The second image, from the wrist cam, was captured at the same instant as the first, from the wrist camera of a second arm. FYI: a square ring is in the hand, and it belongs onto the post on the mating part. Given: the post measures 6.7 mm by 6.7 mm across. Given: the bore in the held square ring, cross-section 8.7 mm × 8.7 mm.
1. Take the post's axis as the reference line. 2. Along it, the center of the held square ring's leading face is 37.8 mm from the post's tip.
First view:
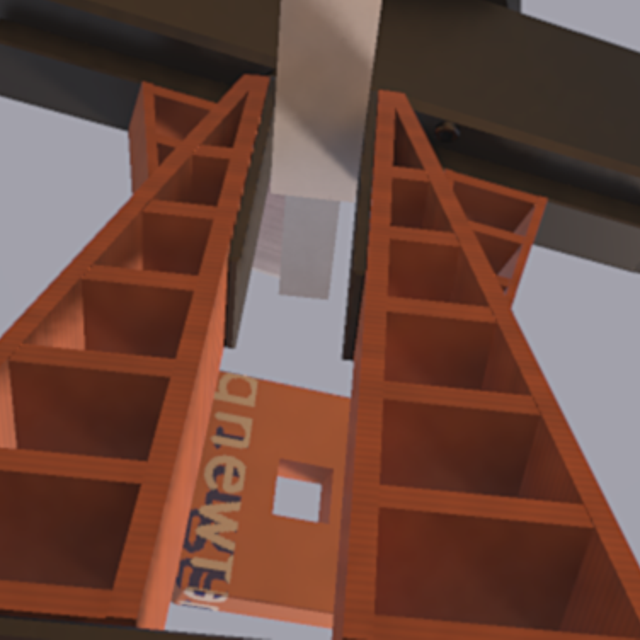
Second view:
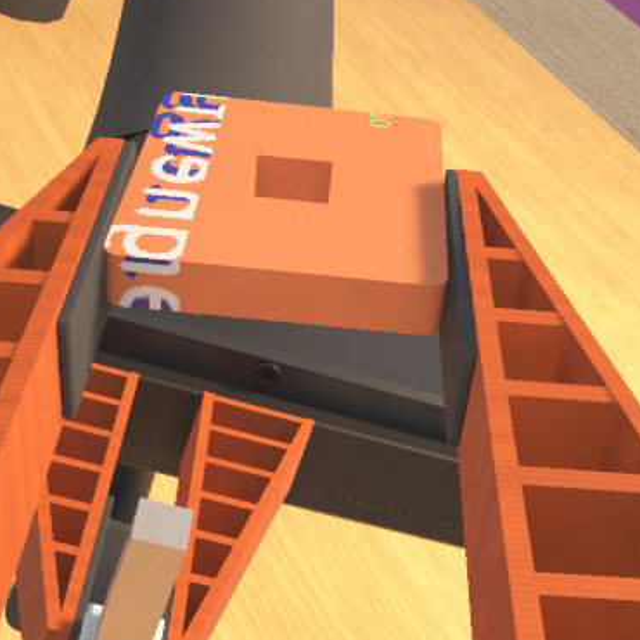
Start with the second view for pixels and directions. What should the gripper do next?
Swing the square ring's tail end 13° right and 7° away from the camera, pivoting on its leading end. Move the square ring 0.0019 m left and 0.0107 m toward the camera. Then push it straight on.
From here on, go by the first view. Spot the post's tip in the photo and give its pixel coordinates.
(306, 277)
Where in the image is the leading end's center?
(304, 490)
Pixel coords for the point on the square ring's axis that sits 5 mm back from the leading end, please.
(294, 502)
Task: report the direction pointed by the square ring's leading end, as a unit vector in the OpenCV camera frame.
[0.35, -0.61, -0.71]
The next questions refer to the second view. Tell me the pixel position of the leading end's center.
(287, 227)
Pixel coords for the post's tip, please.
(163, 523)
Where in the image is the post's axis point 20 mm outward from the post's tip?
(209, 395)
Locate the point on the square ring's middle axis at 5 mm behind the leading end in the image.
(290, 190)
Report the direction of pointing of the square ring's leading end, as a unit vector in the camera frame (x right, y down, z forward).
[-0.11, 0.84, 0.53]
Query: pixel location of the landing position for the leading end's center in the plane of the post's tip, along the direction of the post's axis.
(198, 470)
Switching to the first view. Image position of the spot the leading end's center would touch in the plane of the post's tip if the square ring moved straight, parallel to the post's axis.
(321, 343)
